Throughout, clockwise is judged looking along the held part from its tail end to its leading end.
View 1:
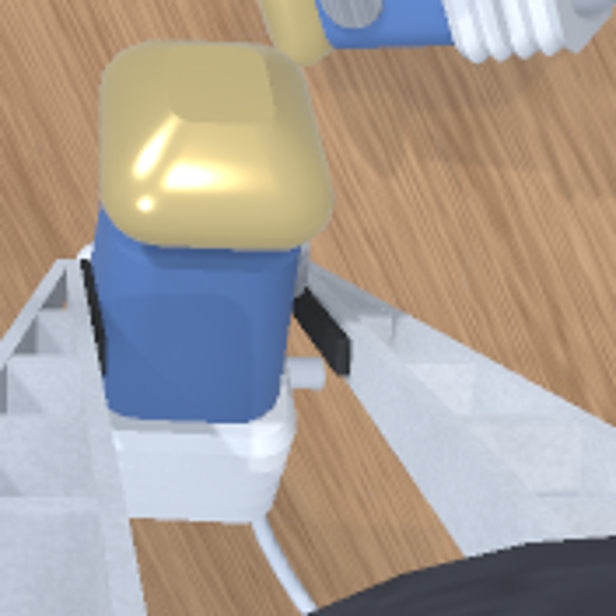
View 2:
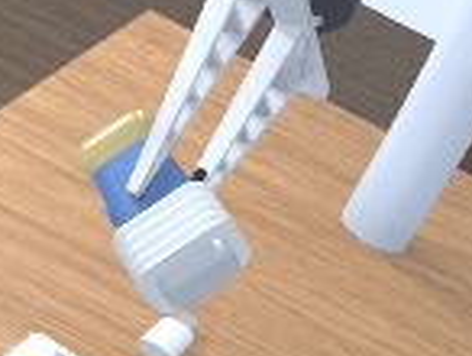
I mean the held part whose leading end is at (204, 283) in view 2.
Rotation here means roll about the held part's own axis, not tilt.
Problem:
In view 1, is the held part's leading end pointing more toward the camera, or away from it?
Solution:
Away
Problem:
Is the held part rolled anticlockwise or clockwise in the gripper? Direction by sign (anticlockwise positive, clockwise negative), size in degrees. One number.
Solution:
-3
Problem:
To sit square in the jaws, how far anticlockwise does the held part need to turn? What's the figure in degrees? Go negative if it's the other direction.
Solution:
3
